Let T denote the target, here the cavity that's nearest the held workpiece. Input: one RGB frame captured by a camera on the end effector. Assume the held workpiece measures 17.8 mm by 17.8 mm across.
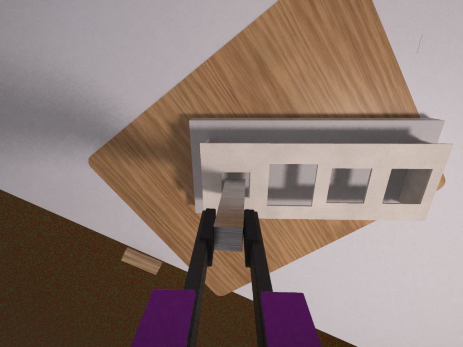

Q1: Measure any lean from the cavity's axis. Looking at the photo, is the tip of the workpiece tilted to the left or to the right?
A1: To the right.
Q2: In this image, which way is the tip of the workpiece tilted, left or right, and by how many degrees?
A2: Right, 3 degrees
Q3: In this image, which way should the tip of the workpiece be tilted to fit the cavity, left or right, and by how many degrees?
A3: Left, 3 degrees
